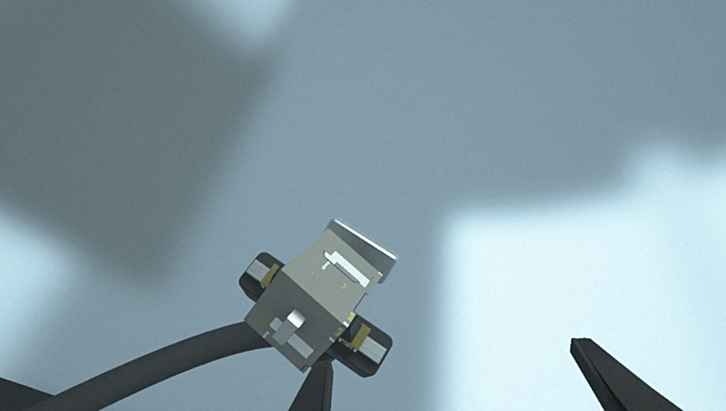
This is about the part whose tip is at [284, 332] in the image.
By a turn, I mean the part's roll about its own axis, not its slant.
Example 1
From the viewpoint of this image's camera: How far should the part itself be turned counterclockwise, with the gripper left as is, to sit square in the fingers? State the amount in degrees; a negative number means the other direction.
9
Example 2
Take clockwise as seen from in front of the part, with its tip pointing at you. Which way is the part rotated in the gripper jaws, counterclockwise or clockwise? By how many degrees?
clockwise, 9 deg
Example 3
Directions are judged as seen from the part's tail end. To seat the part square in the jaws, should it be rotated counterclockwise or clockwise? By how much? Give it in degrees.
clockwise, 9 deg
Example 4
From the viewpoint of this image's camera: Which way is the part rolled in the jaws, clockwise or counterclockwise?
clockwise
